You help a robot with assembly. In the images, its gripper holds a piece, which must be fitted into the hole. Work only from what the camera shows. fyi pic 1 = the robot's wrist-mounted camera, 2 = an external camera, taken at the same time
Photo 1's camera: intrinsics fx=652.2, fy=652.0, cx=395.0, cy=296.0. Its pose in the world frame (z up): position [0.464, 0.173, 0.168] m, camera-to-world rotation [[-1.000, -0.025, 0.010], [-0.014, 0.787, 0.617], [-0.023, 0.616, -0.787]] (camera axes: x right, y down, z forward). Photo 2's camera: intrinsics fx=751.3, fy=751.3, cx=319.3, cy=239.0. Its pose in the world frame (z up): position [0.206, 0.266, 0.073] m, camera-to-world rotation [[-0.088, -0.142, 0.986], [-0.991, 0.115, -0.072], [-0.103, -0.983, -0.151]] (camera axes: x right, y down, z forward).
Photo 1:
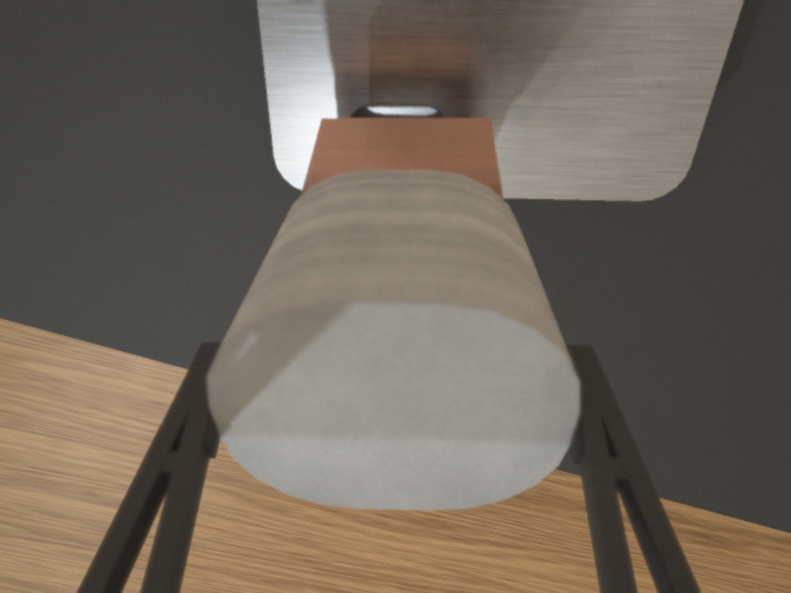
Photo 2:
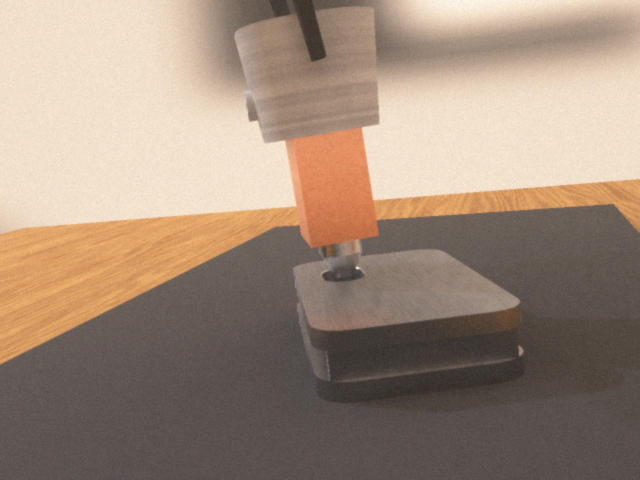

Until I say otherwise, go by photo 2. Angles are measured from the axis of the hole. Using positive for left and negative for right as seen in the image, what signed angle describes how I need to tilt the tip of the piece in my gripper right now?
4°

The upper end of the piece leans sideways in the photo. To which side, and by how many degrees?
Left, 4°

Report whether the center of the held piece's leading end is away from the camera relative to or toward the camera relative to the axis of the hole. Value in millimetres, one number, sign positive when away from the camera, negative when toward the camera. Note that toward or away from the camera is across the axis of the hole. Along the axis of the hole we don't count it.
-2.4

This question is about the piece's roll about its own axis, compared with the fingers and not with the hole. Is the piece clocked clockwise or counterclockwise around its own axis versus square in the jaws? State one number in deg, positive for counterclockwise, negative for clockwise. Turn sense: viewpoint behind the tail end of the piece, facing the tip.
0

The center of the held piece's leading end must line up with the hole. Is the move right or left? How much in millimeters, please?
Left, 0.3 mm

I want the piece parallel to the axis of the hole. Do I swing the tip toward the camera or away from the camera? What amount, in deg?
0°

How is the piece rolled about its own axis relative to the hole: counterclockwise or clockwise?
Counterclockwise
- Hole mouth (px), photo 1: (397, 133)
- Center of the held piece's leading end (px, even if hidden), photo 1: (407, 134)
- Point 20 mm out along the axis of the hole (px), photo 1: (395, 172)
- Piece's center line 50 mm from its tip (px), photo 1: (400, 264)
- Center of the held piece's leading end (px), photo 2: (344, 274)
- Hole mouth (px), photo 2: (343, 274)
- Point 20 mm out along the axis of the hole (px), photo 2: (337, 218)
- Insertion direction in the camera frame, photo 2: [0.10, 0.98, 0.15]
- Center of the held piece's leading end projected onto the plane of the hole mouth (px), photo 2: (344, 275)
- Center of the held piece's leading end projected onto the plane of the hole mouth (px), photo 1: (407, 133)

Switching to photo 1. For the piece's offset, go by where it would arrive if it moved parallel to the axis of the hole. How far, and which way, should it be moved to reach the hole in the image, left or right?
2.4 mm left

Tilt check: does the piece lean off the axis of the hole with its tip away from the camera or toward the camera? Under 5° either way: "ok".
ok

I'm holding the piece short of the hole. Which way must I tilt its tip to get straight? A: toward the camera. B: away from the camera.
B

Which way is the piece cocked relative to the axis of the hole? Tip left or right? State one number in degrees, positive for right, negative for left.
1
